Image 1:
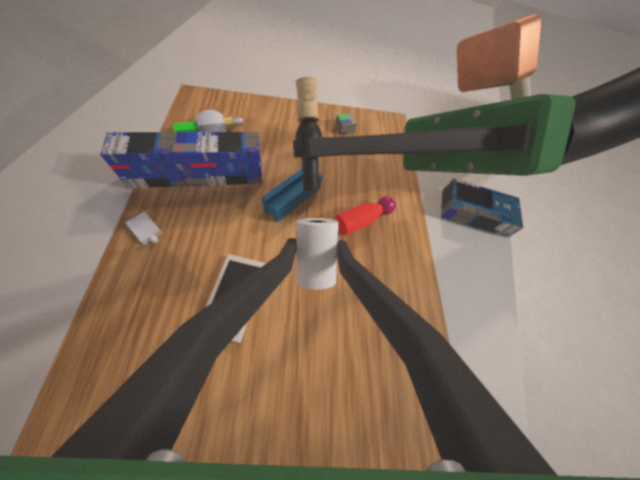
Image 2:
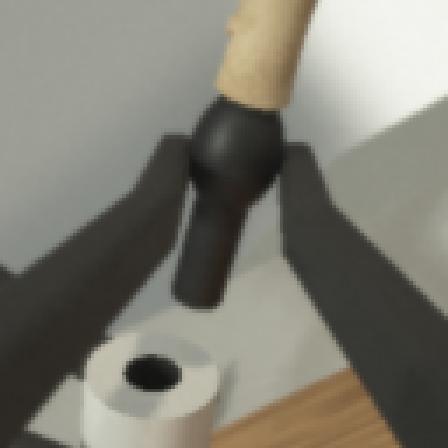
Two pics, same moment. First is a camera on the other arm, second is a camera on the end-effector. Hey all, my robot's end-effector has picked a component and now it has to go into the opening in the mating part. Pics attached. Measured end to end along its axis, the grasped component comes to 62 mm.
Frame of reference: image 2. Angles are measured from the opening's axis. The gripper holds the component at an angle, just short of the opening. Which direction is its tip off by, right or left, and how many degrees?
Left, 7 degrees
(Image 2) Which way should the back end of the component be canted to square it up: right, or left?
It should be canted left.
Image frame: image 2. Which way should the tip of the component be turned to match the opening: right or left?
Right
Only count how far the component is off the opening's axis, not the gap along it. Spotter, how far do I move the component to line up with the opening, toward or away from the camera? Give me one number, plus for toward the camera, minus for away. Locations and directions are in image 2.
+1 mm
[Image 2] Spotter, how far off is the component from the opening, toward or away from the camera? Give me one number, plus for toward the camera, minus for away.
-1 mm
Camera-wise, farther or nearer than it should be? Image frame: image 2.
Farther
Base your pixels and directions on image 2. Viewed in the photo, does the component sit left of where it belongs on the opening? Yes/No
No
